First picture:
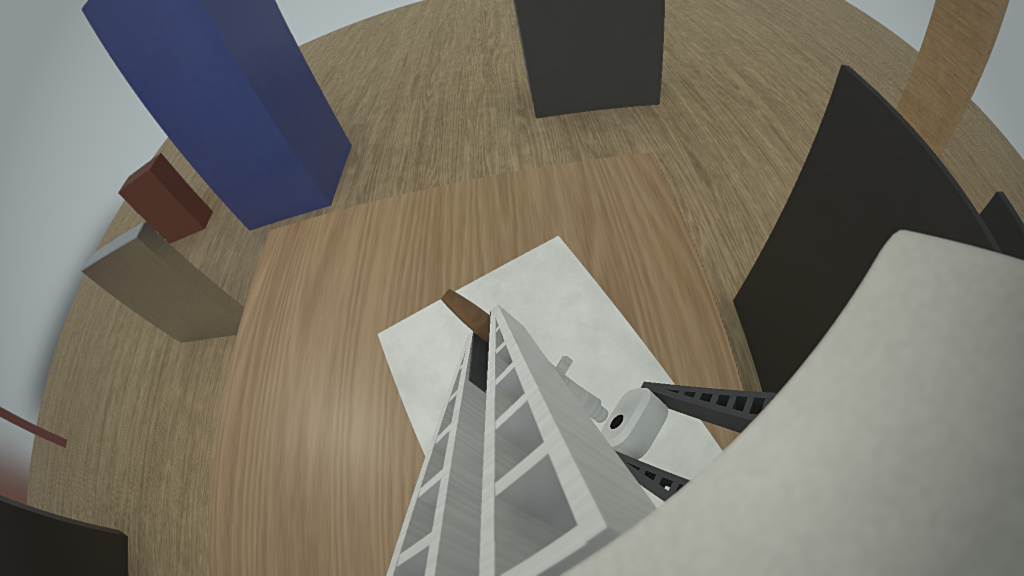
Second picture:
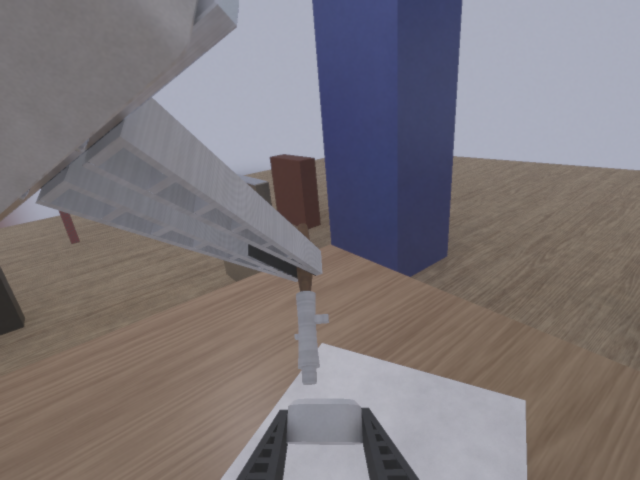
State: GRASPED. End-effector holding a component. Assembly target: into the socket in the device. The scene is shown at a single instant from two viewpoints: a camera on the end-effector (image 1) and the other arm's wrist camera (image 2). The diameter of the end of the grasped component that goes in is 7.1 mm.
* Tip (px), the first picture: (603, 416)
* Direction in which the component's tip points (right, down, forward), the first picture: [0.75, 0.63, 0.19]
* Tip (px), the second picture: (309, 384)
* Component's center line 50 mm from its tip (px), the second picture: (305, 283)
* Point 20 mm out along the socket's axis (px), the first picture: (586, 396)
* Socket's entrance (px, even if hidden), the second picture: (314, 401)
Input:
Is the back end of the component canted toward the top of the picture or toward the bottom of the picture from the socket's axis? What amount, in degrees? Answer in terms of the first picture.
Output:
Down, 3 degrees
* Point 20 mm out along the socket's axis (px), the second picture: (315, 356)
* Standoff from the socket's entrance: 7.4 mm
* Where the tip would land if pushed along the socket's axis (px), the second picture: (309, 401)
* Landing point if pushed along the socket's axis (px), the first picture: (614, 426)
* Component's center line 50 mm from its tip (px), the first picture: (517, 351)
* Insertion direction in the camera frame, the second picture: [-0.01, 0.83, -0.56]
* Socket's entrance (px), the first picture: (616, 421)
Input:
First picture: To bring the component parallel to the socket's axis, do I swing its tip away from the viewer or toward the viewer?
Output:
Toward
